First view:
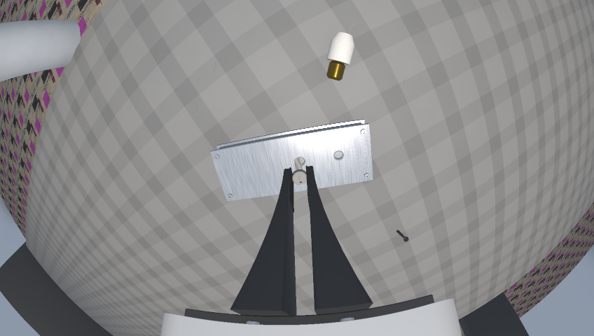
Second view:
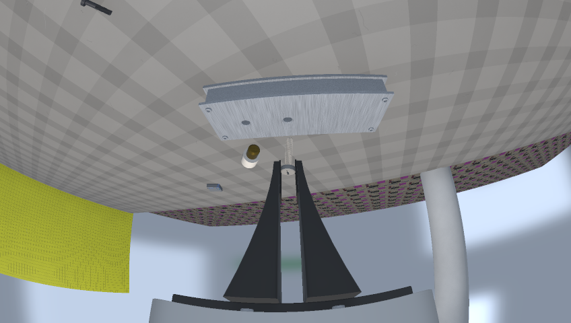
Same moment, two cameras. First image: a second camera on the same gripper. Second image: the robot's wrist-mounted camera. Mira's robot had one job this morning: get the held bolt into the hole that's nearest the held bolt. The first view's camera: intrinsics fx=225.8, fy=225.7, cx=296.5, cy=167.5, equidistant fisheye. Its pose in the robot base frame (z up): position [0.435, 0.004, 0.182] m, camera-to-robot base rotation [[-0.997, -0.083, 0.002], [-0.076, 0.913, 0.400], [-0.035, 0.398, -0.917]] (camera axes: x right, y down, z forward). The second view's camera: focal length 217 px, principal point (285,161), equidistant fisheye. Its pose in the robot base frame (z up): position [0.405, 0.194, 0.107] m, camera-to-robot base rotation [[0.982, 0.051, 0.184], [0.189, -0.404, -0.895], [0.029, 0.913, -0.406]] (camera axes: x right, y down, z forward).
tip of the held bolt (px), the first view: (297,160)
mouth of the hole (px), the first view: (300,161)
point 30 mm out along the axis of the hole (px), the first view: (299,178)
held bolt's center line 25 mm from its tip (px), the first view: (299,177)
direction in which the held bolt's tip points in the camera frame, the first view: [-0.05, -0.45, 0.89]
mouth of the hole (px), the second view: (287,120)
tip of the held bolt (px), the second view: (289,139)
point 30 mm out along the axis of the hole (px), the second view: (289,158)
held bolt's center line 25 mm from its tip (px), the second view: (287,171)
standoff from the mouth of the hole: 12 mm
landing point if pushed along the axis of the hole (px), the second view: (288,124)
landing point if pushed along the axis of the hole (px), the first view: (298,155)

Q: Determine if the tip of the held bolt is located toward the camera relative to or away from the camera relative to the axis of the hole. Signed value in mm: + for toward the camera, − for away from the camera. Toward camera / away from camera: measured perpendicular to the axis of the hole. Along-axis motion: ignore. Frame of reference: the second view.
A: -6

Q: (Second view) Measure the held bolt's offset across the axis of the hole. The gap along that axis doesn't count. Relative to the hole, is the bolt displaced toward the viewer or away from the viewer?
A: Away from the viewer

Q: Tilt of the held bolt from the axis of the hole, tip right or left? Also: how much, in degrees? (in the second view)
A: right, 4°

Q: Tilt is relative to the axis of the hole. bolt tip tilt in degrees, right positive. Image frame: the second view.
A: 4

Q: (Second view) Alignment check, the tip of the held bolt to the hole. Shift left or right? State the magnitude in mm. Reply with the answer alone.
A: left, 1 mm

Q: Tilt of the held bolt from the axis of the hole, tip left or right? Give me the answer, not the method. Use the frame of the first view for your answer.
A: left
